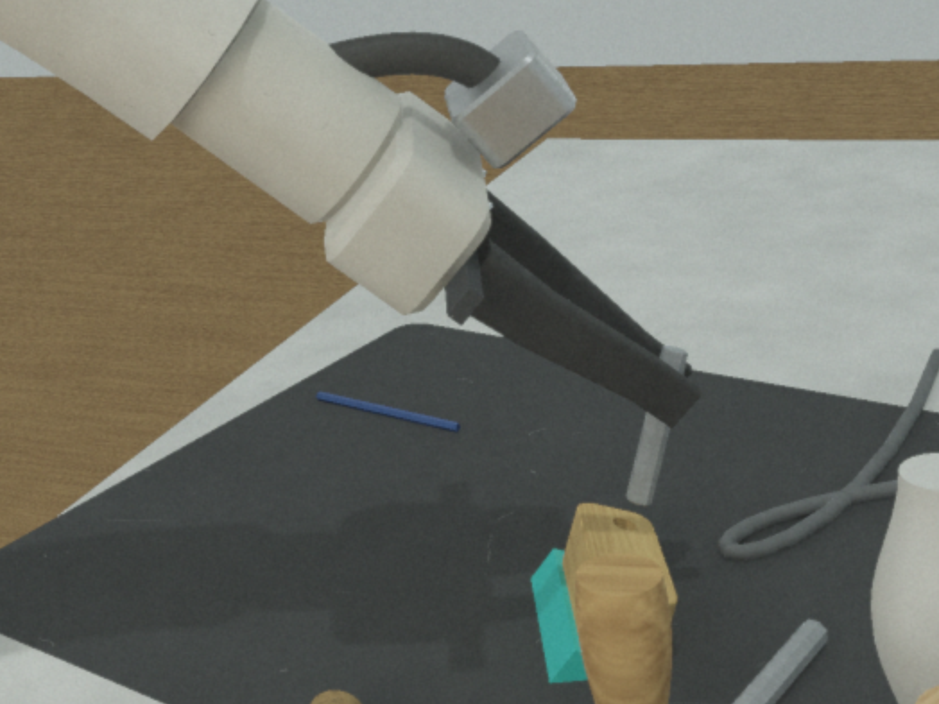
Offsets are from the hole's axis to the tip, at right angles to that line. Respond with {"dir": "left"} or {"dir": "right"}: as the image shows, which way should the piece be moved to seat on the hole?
{"dir": "left"}
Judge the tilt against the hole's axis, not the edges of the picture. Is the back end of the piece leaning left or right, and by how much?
Left, 2.4°
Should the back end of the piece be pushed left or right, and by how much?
Right, 2.4°
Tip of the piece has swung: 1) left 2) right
2
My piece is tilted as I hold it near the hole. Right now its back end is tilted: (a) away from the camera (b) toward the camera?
a
